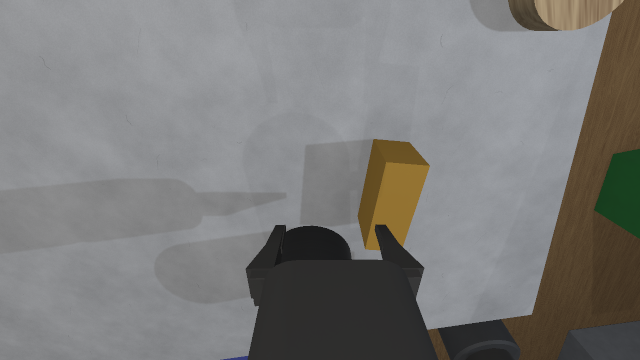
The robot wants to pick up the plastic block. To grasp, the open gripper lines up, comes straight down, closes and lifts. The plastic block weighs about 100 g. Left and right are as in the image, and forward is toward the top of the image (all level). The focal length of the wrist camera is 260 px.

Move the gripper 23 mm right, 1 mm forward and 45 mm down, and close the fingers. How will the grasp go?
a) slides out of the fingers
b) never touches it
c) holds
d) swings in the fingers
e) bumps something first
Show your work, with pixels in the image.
Open fingertips: [317, 192] and [391, 192]
Their height above the table: 15 mm
Way in: a finger hits the plastic block at [402, 210].
Answer: e
